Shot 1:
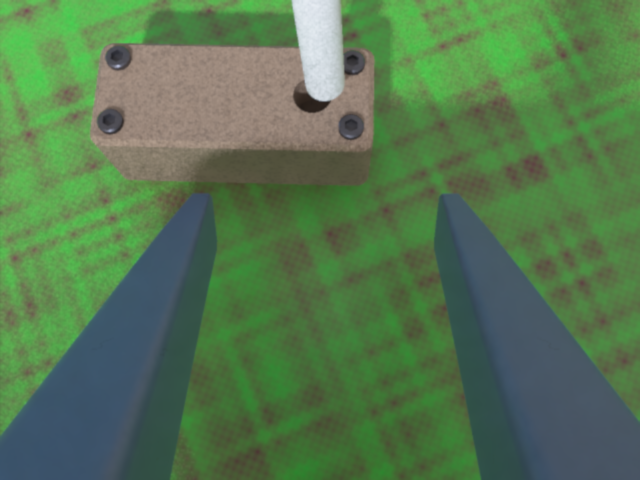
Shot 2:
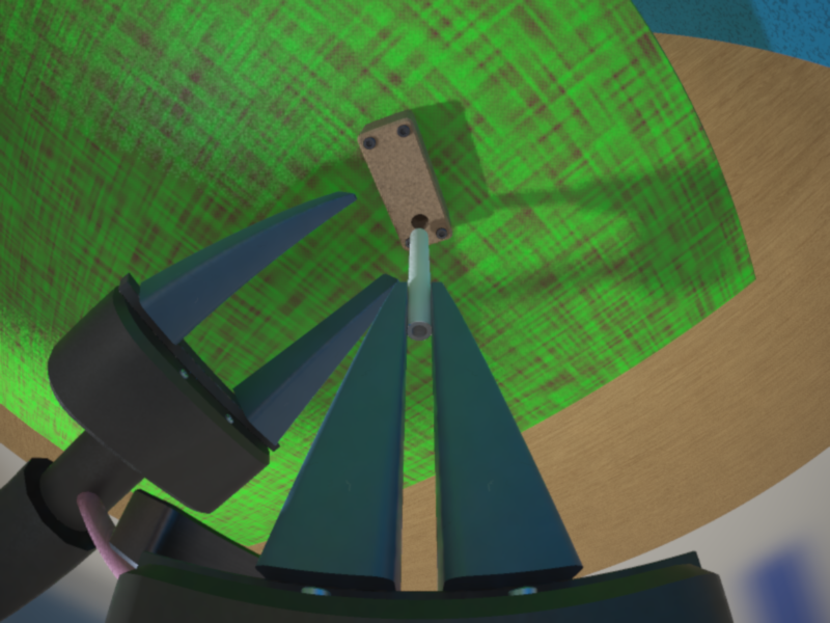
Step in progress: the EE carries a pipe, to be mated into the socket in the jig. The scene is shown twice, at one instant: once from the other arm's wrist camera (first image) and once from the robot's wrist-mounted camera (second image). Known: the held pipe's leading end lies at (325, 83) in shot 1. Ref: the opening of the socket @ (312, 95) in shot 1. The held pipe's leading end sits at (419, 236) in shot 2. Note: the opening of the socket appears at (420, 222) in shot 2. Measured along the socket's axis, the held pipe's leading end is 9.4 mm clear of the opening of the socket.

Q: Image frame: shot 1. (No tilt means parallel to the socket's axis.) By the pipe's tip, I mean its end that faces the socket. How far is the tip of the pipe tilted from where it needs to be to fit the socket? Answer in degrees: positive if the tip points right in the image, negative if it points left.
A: +2.1°
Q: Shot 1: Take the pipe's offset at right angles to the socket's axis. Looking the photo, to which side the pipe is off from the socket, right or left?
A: Right
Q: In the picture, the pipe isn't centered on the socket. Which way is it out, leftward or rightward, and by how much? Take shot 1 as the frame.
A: Rightward, 3 mm
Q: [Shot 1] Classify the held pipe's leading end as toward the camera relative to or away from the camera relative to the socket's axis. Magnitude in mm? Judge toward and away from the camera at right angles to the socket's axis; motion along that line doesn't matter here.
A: 2 mm toward
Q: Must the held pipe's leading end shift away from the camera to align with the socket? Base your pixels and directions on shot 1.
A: yes
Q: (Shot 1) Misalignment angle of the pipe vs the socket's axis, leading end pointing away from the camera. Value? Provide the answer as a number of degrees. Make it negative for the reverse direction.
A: -0.7
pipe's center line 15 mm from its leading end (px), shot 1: (321, 47)
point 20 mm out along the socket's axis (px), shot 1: (309, 52)
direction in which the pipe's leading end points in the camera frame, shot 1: [0.05, 0.27, 0.96]
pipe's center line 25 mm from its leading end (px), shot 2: (419, 260)
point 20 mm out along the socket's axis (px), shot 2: (420, 240)
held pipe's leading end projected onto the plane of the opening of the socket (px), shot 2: (419, 228)
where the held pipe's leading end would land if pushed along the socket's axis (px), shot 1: (325, 101)
